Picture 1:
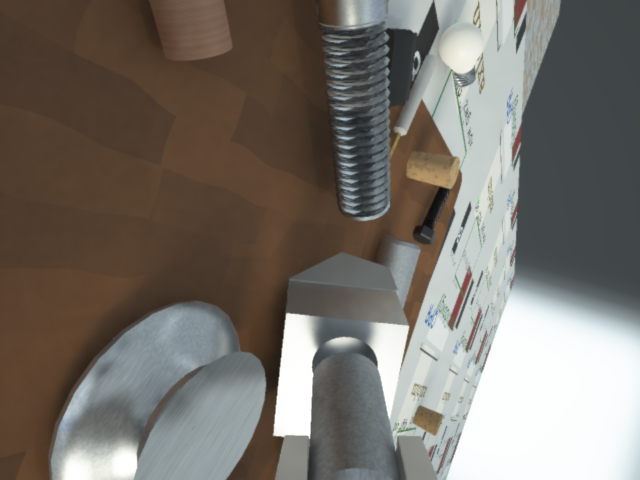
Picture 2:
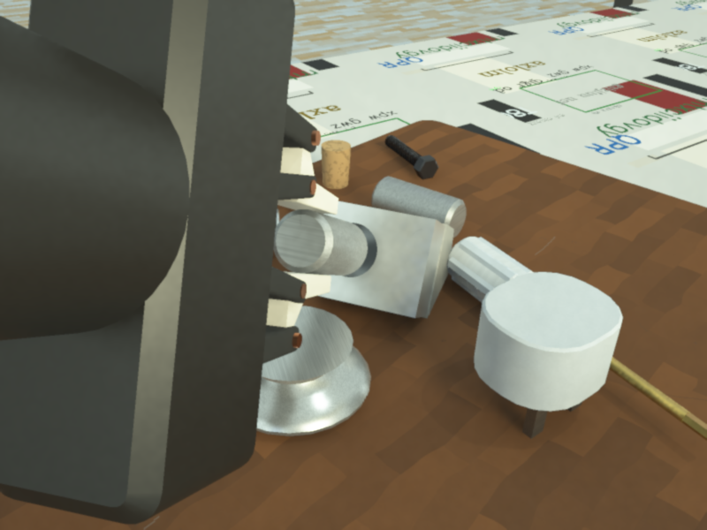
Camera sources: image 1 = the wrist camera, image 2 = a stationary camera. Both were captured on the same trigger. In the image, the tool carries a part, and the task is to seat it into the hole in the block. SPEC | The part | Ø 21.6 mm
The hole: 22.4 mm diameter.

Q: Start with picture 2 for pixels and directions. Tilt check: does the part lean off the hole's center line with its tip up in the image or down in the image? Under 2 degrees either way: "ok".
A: ok

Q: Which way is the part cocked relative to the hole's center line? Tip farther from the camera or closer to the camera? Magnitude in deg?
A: 0 degrees

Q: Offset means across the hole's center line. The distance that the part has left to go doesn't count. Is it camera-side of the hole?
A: No.

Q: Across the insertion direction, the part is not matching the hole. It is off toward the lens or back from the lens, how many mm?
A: Back from the lens, 1 mm.
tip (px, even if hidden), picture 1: (346, 378)
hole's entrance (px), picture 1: (344, 366)
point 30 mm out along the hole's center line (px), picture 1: (351, 434)
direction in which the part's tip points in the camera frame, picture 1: [0.01, -0.33, 0.95]
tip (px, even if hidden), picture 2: (342, 248)
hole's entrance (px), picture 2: (350, 249)
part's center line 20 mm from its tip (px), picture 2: (326, 245)
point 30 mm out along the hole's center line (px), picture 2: (327, 244)
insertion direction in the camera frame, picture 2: [0.27, 0.05, 0.96]
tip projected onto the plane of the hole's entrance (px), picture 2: (347, 249)
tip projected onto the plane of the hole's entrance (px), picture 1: (344, 363)

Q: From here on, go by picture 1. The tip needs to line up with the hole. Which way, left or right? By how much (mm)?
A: 0 mm

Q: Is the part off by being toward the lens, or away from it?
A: Toward the lens, 1 mm.

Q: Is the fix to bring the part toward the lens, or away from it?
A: Away from the lens, 1 mm.
